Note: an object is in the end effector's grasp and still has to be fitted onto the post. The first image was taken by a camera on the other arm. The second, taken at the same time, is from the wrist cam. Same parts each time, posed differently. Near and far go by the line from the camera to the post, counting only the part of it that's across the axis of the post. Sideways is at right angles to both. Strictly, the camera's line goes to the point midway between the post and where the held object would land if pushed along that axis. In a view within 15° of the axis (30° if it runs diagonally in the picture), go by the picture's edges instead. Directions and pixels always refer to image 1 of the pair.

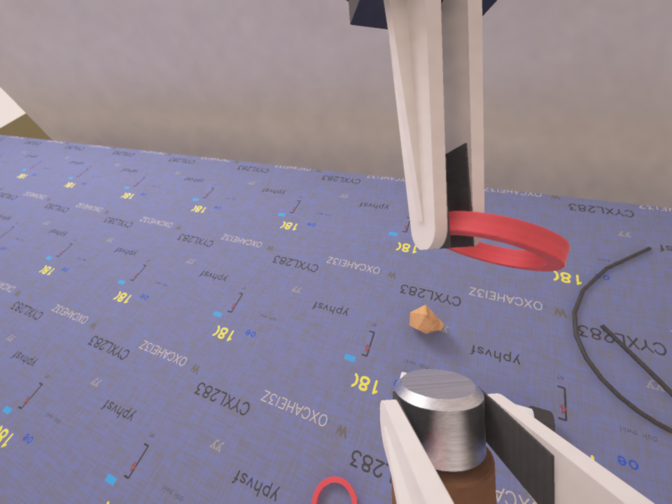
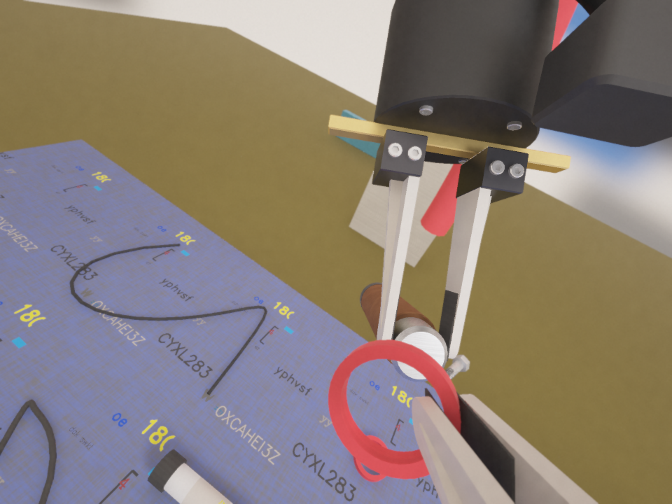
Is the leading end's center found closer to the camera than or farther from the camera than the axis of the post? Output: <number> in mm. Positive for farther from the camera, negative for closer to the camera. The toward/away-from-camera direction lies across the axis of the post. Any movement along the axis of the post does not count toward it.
10.5
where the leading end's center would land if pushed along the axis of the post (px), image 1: (494, 374)

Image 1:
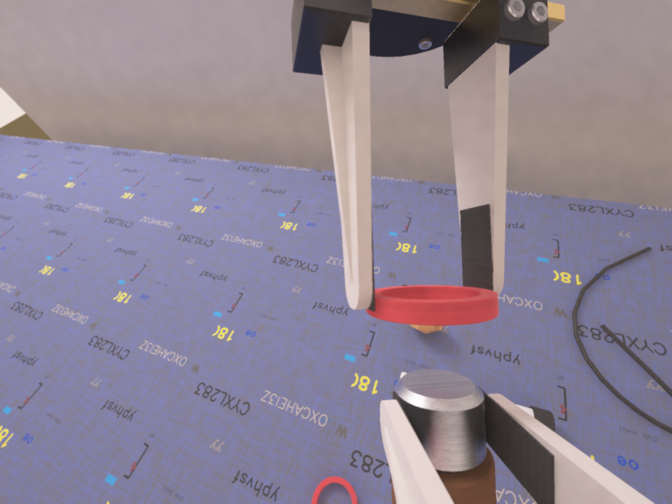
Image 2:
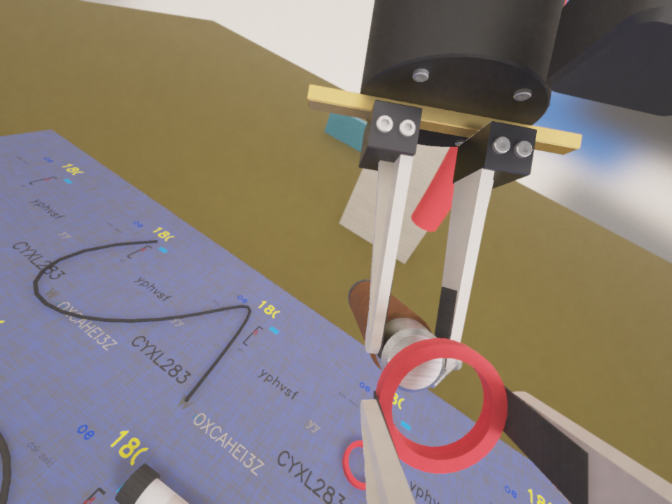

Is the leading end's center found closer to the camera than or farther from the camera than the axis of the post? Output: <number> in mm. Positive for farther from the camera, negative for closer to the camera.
2.4
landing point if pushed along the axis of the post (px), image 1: (431, 378)

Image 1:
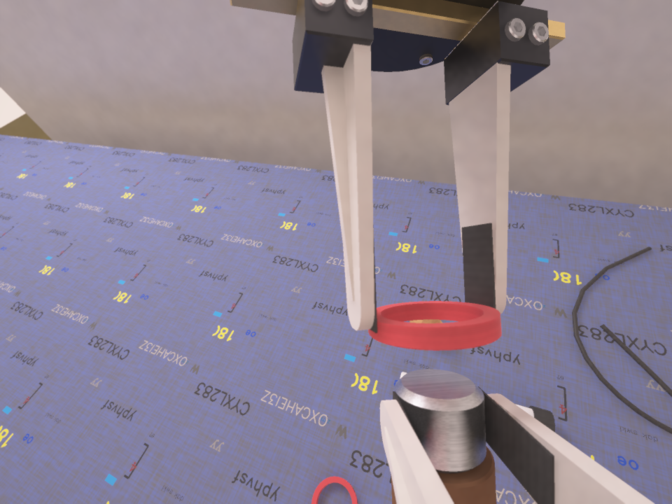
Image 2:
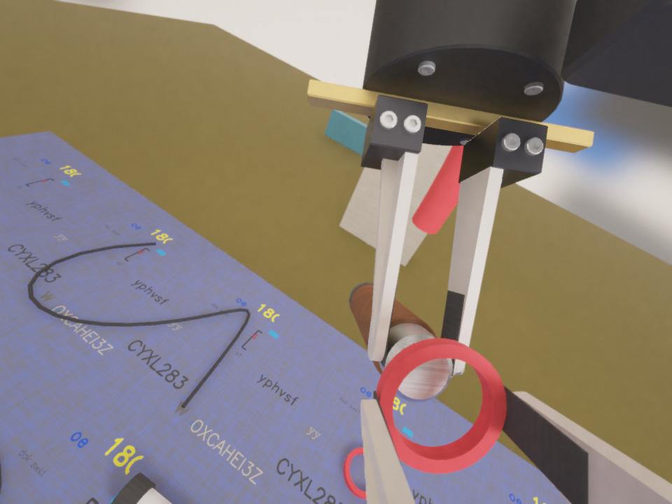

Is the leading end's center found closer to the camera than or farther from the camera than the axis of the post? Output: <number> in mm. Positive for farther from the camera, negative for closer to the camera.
2.2
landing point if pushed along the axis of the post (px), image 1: (432, 379)

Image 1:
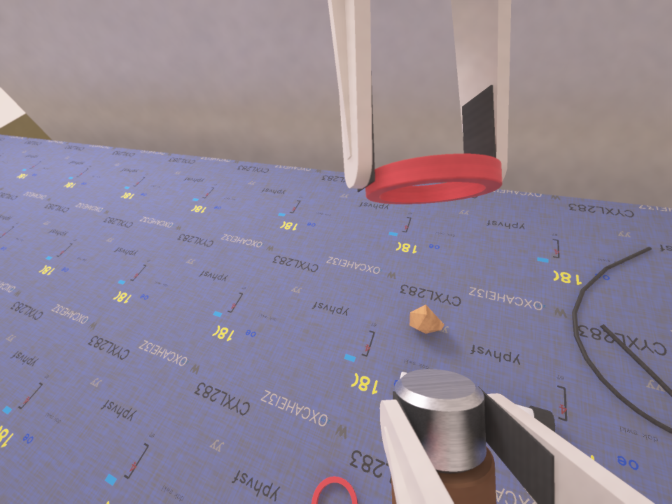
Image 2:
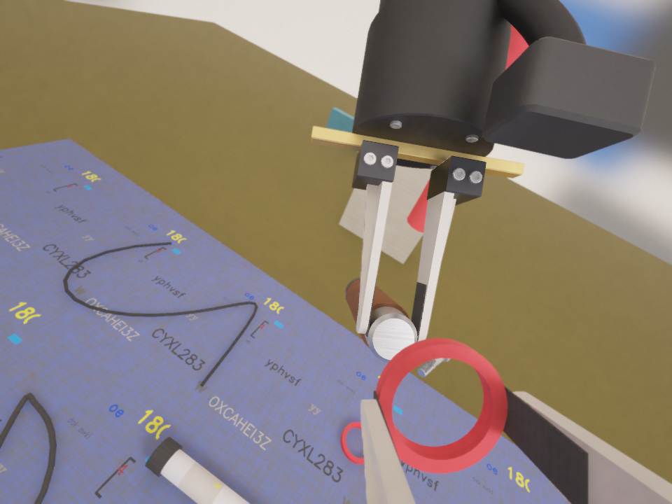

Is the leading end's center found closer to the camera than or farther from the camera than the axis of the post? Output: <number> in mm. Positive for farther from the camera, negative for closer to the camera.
0.0
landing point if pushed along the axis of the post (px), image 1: (437, 382)

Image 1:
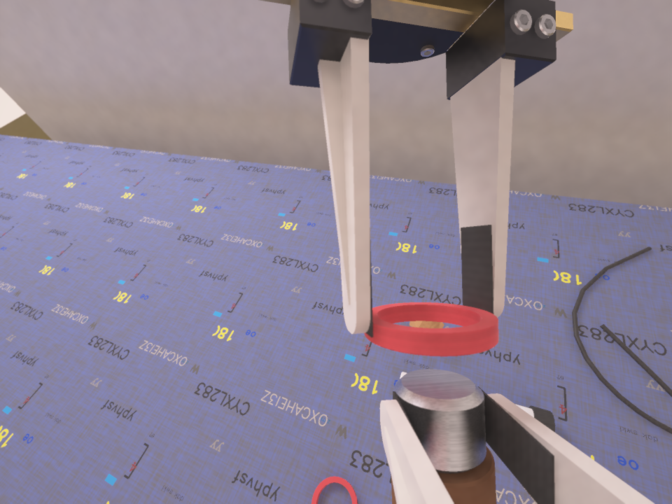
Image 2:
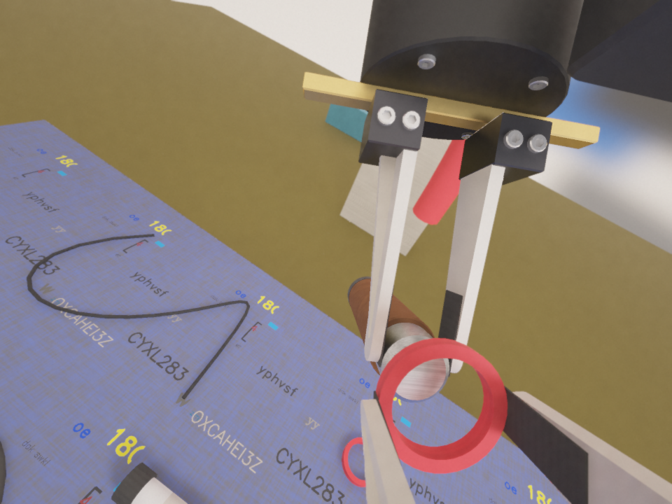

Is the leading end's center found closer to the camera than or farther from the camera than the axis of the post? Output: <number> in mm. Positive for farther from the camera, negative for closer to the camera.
0.9
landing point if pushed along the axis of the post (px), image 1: (429, 380)
